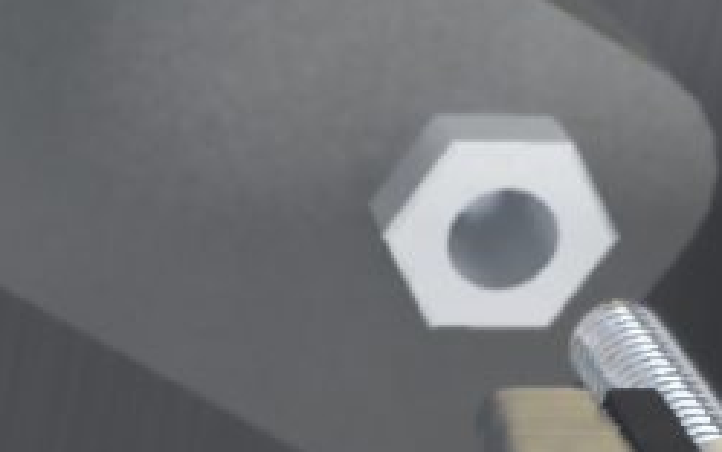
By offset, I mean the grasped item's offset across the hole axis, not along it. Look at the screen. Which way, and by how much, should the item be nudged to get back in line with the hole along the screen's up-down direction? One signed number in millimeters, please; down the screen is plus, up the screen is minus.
+0.8 mm
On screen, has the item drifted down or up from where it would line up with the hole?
Up
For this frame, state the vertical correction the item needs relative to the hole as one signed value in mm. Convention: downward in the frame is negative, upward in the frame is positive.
-0.8 mm
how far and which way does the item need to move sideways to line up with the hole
2.0 mm left
